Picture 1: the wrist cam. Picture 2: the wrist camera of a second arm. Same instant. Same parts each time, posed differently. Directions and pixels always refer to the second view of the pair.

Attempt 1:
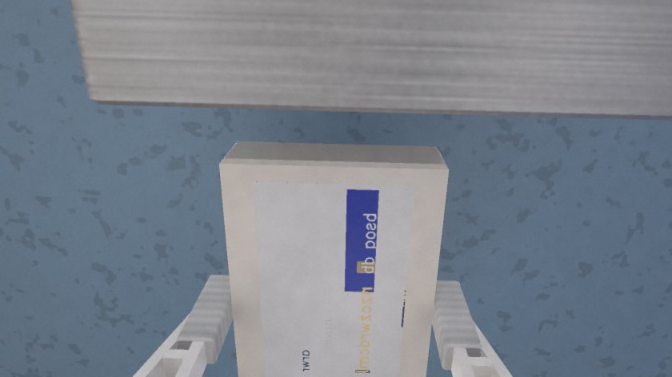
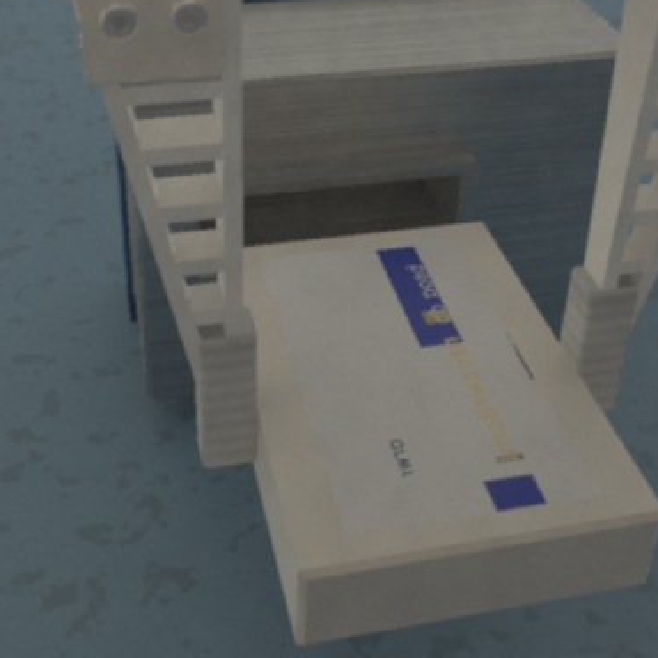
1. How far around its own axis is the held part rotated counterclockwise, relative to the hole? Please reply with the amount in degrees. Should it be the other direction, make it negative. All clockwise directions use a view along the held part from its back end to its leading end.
0
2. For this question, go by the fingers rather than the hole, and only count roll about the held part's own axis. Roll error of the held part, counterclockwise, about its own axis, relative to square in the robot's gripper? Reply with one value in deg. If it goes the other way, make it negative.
0
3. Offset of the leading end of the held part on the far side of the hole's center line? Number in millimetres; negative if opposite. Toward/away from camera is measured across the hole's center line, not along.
0.0
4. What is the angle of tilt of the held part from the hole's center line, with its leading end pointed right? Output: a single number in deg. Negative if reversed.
0
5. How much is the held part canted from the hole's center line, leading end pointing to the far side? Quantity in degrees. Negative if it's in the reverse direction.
0
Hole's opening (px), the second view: (333, 225)
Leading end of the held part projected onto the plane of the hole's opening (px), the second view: (333, 225)

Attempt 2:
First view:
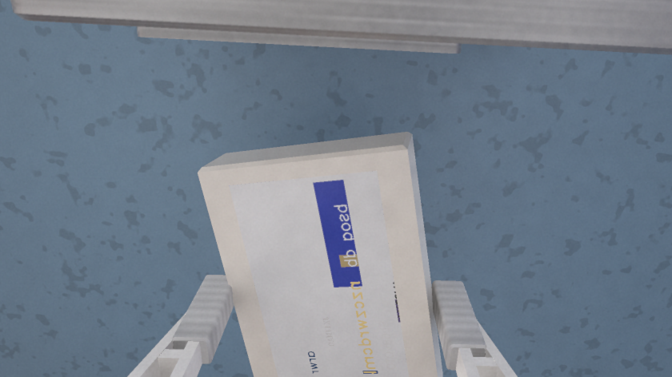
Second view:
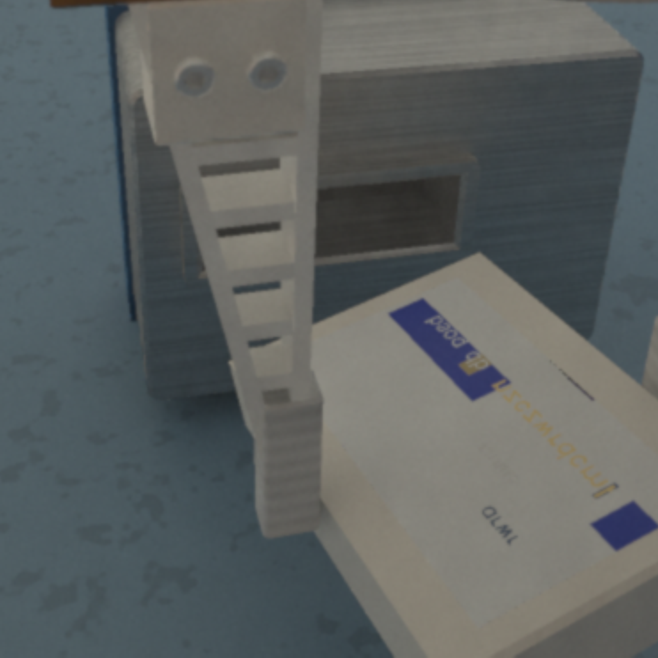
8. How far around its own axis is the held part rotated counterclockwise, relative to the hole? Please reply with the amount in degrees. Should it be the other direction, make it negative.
10
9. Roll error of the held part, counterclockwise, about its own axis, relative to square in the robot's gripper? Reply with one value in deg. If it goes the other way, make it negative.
11
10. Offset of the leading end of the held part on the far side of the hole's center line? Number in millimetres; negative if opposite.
5.6
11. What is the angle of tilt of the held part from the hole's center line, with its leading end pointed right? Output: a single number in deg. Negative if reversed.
-13
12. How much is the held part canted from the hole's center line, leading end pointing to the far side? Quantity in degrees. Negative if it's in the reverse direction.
1
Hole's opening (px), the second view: (333, 225)
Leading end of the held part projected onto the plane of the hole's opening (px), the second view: (329, 251)

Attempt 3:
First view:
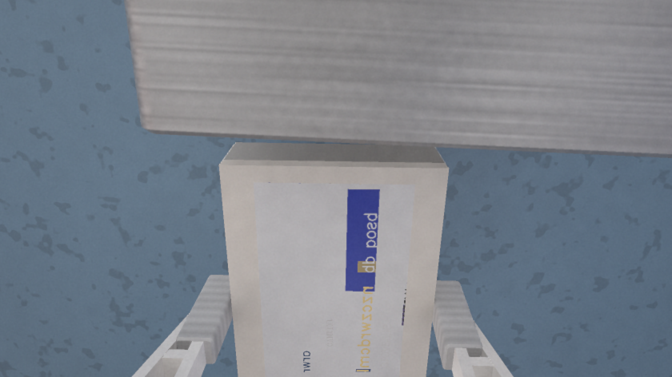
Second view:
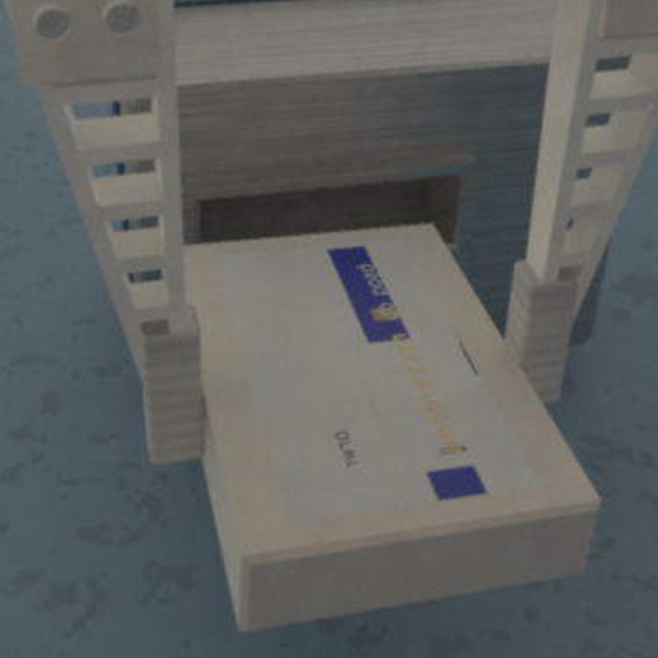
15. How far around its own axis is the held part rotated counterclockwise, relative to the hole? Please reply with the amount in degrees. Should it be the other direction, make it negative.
-2
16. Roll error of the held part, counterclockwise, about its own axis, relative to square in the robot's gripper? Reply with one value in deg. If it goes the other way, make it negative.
-2
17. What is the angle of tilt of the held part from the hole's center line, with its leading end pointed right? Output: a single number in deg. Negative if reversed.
-1
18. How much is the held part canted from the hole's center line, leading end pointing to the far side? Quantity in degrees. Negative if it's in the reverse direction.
0
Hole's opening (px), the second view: (333, 225)
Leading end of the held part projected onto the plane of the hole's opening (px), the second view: (292, 237)

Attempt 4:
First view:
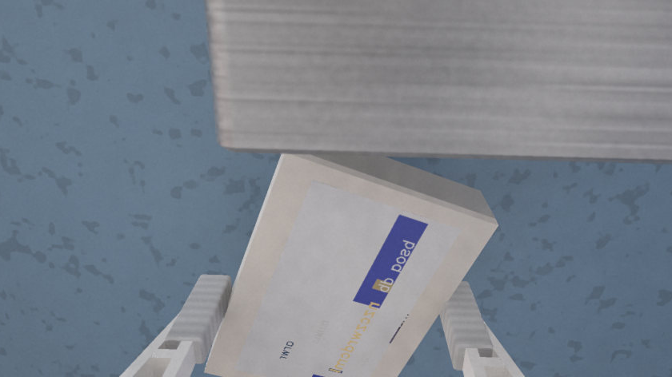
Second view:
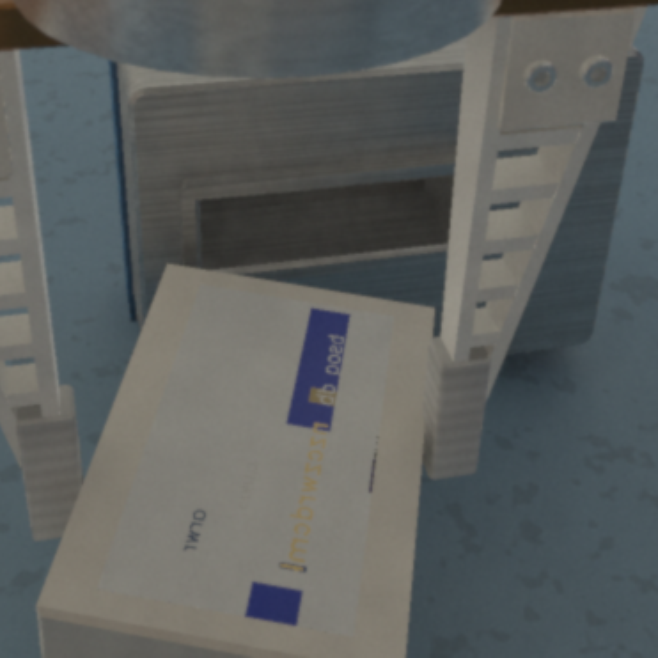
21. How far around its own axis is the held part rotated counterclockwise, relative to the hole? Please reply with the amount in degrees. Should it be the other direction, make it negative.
-4
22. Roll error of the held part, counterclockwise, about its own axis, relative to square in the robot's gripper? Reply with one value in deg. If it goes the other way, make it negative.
-2
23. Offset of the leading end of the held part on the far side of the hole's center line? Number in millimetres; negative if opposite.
5.7
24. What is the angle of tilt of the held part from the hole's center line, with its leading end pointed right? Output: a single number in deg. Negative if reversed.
21
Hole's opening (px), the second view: (333, 225)
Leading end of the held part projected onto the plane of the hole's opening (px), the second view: (283, 268)
